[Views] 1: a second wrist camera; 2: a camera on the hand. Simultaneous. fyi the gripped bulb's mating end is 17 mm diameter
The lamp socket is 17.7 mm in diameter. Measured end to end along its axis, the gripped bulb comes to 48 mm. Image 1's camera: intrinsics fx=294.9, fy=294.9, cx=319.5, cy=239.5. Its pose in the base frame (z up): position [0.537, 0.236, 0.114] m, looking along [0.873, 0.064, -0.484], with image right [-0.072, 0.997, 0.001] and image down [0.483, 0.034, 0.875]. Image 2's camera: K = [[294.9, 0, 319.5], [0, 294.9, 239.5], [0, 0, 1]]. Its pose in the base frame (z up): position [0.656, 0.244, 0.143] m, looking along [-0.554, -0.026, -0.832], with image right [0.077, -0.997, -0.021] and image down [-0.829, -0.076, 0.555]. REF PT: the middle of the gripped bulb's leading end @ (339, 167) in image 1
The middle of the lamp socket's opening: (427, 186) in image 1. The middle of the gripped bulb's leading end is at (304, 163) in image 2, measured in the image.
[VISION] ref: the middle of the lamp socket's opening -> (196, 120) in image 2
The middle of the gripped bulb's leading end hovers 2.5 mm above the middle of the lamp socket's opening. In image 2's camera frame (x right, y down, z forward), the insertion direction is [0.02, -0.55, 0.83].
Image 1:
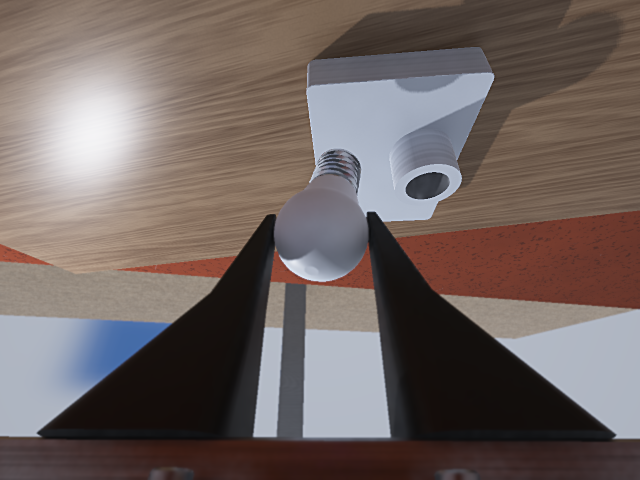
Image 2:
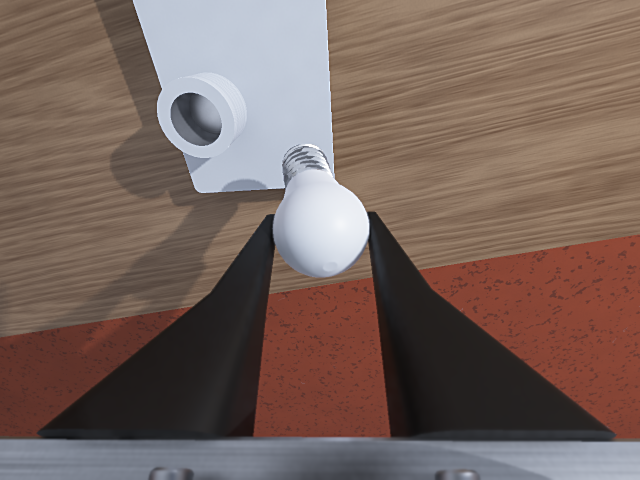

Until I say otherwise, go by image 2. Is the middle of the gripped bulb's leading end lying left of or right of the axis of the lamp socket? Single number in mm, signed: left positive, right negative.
-37.6
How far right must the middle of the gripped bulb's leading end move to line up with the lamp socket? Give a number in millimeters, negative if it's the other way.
-37.6
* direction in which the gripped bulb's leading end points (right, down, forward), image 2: [-0.17, -0.72, 0.67]
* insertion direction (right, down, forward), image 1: [0.00, -0.87, 0.48]
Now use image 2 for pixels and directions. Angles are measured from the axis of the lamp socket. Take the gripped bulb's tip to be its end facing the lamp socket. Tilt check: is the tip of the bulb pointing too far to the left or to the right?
left
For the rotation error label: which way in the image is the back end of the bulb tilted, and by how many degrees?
Right, 11°
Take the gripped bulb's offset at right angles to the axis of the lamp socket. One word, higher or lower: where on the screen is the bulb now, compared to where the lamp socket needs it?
lower
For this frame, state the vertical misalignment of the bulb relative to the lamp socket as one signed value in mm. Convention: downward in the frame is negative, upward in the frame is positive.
-14.2 mm
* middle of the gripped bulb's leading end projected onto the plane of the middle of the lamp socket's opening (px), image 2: (304, 161)
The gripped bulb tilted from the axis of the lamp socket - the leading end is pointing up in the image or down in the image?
up
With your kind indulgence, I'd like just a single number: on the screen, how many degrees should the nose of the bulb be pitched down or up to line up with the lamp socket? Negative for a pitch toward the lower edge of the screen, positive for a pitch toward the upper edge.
-13°
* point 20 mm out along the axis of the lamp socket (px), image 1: (436, 227)
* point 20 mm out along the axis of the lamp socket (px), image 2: (171, 135)
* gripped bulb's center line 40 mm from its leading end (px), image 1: (317, 247)
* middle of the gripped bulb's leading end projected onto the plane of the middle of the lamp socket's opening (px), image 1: (338, 162)
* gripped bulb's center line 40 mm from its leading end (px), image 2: (324, 242)
